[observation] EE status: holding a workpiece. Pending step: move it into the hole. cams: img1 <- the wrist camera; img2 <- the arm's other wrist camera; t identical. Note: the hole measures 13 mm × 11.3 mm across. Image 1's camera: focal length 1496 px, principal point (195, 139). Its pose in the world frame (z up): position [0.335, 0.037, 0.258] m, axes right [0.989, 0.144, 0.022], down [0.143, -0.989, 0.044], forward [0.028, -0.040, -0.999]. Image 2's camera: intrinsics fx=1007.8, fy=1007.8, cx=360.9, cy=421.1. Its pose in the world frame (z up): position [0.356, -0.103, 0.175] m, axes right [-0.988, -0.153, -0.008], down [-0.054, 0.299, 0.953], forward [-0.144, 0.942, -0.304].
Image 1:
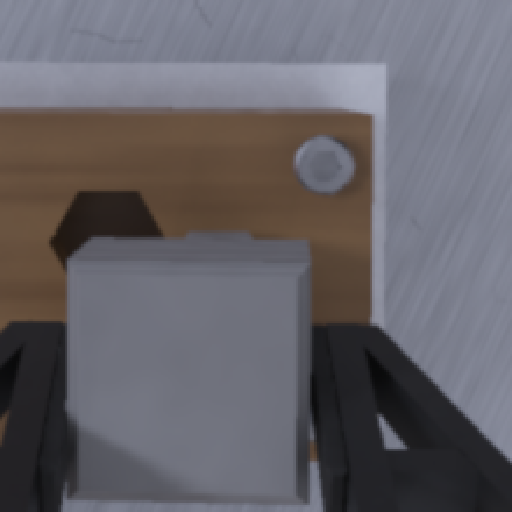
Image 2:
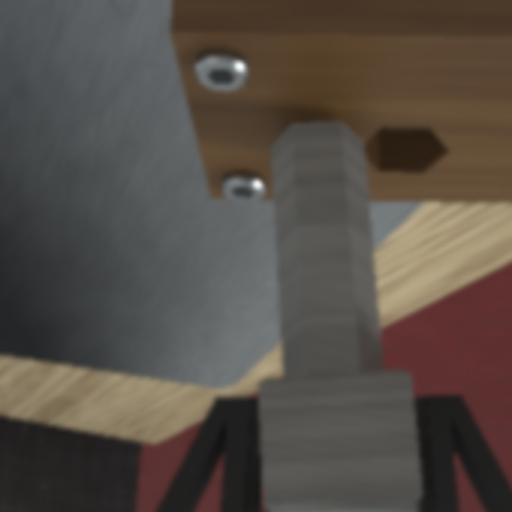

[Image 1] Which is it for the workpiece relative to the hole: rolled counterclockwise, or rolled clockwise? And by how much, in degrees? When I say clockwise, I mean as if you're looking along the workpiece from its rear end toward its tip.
0°
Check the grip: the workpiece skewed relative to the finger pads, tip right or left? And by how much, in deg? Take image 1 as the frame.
3° right
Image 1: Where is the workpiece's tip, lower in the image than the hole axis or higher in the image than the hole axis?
lower
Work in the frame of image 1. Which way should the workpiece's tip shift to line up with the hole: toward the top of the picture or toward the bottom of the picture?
up
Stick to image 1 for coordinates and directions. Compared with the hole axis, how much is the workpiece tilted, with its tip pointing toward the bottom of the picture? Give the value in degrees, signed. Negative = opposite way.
0
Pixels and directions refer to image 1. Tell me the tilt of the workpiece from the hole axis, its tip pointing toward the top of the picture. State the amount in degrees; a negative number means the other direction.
0
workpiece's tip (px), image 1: (218, 282)
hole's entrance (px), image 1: (108, 242)
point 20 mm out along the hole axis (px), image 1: (100, 266)
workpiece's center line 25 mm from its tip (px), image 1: (206, 321)
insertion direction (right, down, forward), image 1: [-0.02, -0.04, 1.00]
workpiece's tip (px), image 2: (317, 146)
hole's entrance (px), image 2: (403, 150)
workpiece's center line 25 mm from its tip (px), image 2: (329, 314)
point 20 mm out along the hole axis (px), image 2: (404, 280)
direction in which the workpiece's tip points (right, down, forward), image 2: [-0.07, -0.95, 0.31]
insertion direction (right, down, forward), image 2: [0.01, -0.95, 0.30]
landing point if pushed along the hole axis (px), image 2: (318, 133)
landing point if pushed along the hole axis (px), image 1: (217, 279)
